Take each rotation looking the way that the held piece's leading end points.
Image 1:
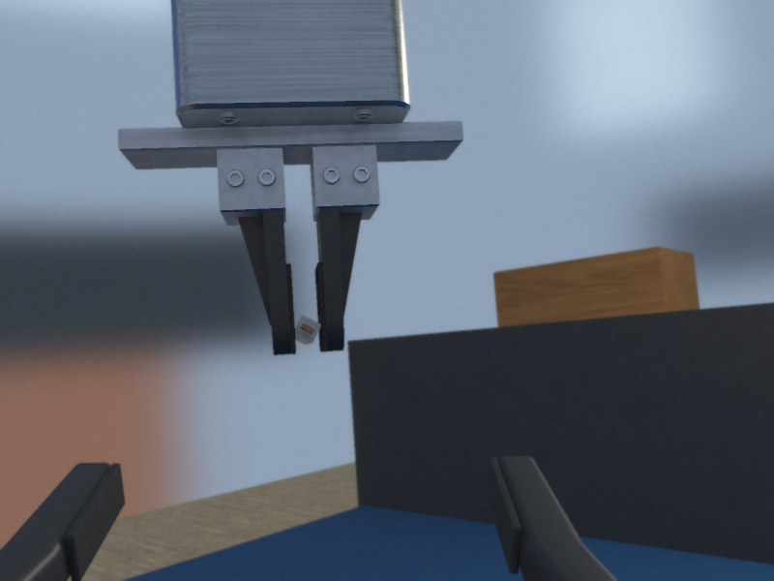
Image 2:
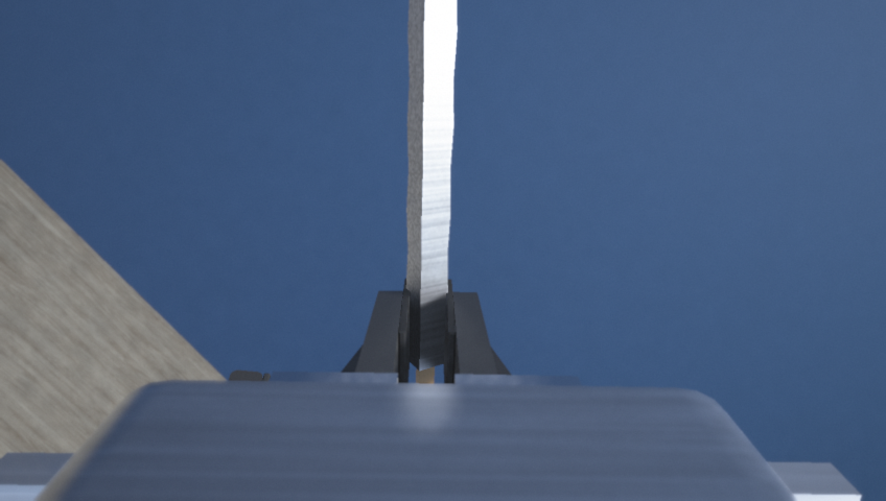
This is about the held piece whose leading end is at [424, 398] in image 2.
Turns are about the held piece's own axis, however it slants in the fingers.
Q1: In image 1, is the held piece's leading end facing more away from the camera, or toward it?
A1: toward
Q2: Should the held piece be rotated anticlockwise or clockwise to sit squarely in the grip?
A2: clockwise
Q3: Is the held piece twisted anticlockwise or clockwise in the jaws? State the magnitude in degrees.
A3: anticlockwise, 31°
